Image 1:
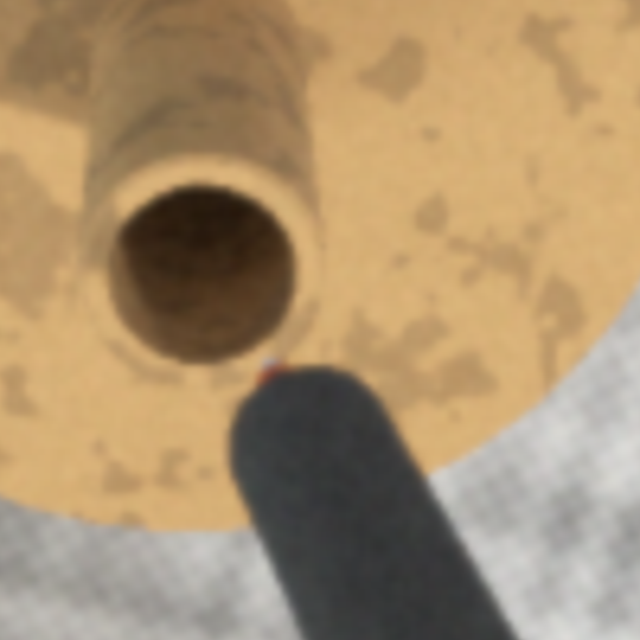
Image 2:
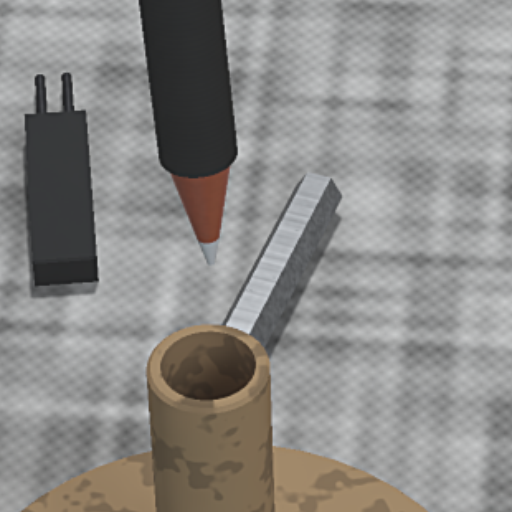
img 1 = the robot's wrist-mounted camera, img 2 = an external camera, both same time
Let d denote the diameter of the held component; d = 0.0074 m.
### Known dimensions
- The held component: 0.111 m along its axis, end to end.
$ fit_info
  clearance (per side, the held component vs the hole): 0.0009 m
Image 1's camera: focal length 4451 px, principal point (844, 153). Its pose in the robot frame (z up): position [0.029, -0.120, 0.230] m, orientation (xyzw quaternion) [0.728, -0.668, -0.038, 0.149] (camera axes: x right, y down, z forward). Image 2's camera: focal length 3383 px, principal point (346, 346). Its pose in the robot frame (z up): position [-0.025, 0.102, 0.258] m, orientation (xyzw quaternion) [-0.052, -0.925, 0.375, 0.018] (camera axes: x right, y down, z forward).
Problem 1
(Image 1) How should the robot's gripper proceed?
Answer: Swing the held component's tail end 7° to the left and 2° away from the viewer, pivoting on its leading end. Shift the held component 3.0 mm to the left and 1.3 mm toward the viewer. Then guide it straight in.
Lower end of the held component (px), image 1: (269, 366)
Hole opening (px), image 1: (202, 274)
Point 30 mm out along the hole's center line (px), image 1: (207, 482)
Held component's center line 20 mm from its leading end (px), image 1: (334, 493)
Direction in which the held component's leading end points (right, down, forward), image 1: [-0.26, -0.22, 0.94]
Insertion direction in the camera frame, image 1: [-0.14, -0.27, 0.95]
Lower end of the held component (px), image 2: (211, 263)
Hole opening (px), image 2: (208, 365)
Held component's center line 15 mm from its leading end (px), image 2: (196, 136)
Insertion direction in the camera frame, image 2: [0.01, 0.70, 0.72]
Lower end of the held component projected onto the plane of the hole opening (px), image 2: (215, 342)
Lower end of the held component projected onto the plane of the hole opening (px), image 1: (265, 296)
